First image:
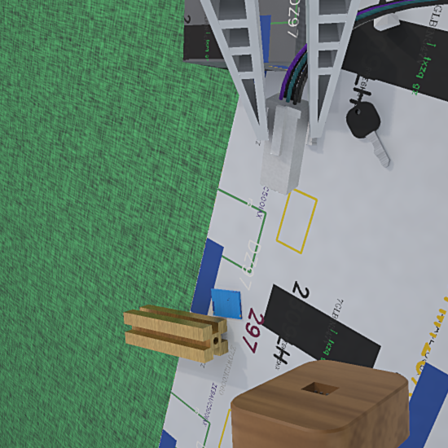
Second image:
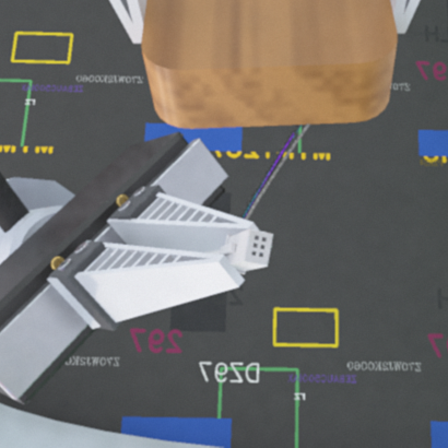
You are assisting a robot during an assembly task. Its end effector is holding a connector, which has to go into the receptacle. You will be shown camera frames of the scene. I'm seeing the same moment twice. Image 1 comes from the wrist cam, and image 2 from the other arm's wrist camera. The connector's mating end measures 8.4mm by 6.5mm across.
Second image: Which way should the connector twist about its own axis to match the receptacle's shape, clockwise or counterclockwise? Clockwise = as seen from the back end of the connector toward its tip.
Clockwise
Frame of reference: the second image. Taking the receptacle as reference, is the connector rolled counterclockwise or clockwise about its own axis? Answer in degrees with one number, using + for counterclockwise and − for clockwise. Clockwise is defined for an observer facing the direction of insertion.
9
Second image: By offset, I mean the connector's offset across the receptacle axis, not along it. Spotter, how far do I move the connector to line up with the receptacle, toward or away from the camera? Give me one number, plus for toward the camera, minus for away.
-8.0 mm
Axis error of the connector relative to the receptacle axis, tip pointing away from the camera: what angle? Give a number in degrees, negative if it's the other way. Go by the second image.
-28
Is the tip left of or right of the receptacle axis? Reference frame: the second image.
Left
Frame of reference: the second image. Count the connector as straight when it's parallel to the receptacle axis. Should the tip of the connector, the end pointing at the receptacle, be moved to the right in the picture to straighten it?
No
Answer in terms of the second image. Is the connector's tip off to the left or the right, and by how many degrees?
The right, 17°
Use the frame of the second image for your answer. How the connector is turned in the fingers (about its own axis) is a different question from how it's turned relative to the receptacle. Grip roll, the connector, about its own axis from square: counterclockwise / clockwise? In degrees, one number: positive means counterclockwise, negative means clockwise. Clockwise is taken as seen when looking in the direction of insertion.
-32
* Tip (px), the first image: [278, 186]
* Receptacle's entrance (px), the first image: [320, 388]
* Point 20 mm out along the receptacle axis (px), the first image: [317, 318]
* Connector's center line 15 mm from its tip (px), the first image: [285, 136]
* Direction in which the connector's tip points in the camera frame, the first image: [-0.14, 0.81, 0.57]
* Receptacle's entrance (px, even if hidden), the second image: [270, 64]
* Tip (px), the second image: [258, 247]
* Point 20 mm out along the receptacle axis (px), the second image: [273, 128]
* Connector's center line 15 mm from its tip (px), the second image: [243, 251]
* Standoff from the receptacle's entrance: 57.1 mm
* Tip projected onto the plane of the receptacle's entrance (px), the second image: [246, 93]
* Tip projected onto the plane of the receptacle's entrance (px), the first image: [286, 388]
